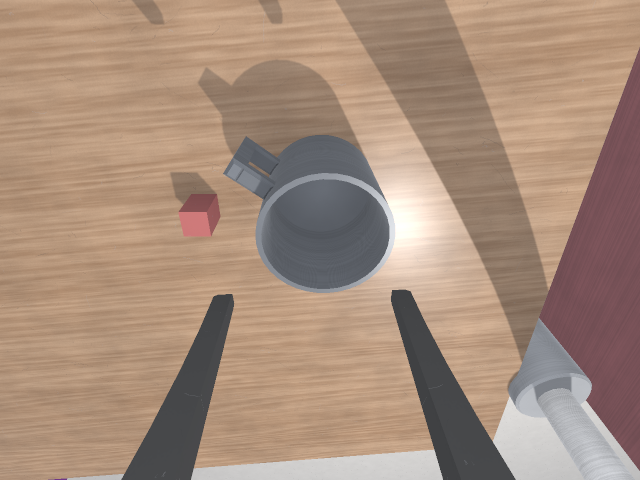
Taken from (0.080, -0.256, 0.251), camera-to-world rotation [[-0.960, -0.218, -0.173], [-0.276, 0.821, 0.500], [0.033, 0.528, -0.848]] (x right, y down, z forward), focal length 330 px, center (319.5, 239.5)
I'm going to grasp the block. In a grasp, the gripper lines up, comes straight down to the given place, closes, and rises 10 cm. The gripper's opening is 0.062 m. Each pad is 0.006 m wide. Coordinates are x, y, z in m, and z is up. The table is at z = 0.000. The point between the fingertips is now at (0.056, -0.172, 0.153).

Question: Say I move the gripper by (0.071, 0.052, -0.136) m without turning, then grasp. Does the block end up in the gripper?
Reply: Yes

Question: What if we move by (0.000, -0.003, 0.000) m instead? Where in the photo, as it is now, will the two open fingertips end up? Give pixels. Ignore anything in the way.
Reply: (234, 293) and (393, 289)

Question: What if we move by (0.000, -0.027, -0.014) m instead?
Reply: (250, 223) and (409, 220)
